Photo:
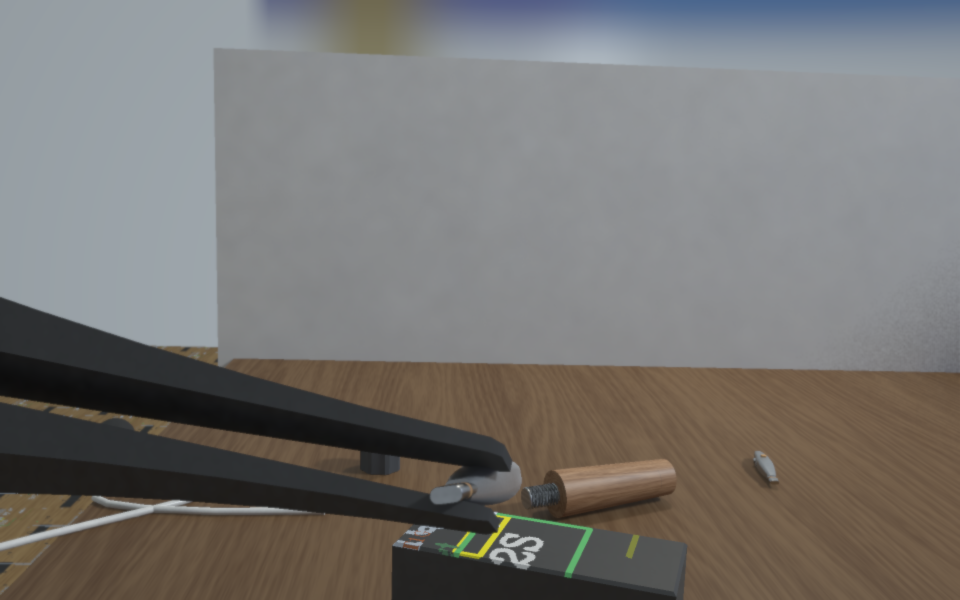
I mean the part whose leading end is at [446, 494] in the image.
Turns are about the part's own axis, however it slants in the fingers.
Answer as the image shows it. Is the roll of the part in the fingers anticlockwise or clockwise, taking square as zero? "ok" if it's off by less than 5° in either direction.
anticlockwise
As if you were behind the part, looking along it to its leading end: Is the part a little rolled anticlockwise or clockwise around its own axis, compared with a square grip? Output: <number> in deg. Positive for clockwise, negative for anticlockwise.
17
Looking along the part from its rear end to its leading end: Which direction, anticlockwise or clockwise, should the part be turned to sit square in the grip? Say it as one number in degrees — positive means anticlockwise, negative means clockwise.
17
